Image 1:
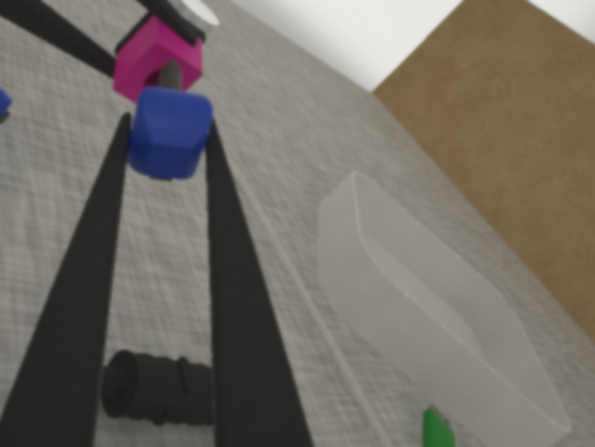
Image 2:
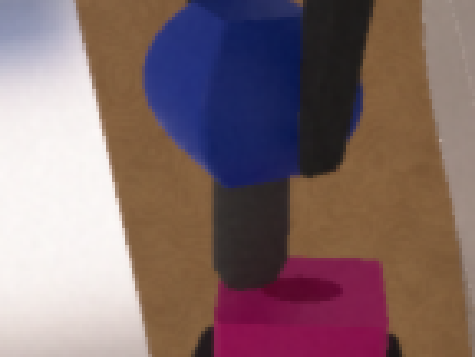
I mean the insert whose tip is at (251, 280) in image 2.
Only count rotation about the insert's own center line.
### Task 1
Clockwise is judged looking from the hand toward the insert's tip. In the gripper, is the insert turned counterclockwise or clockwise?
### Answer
Clockwise
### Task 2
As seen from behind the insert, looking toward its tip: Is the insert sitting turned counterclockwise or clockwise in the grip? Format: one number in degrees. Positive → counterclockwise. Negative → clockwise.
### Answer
-9
